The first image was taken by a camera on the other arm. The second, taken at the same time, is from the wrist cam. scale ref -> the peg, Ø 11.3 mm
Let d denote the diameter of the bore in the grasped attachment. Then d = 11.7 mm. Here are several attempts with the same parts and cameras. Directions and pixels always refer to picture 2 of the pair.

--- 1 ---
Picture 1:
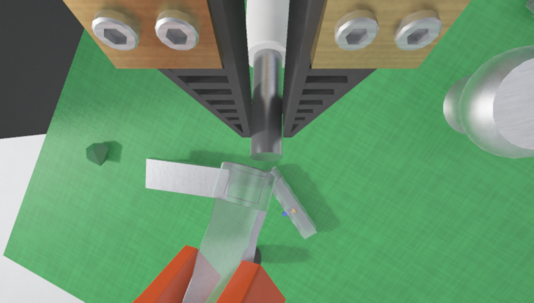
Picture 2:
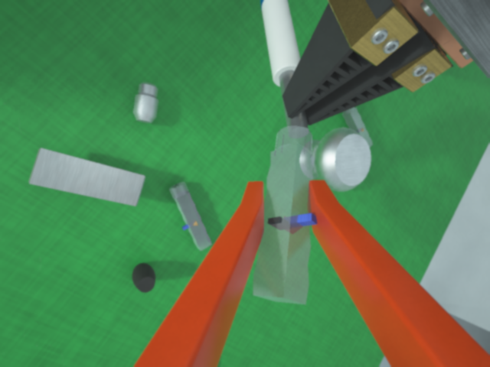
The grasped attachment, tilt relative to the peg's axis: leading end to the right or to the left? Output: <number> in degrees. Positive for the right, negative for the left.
12
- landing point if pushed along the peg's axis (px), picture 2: [292, 129]

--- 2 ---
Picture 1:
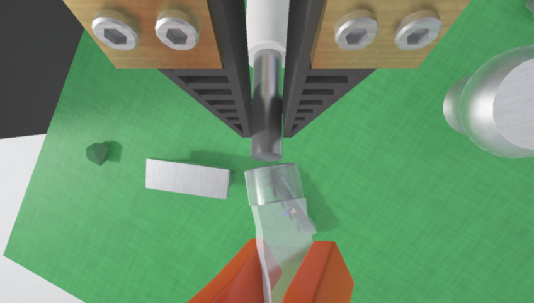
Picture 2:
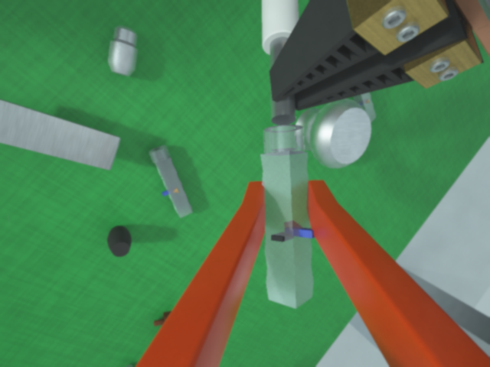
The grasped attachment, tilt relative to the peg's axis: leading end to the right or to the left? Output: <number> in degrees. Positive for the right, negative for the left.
-1
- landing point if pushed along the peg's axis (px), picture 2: [282, 122]
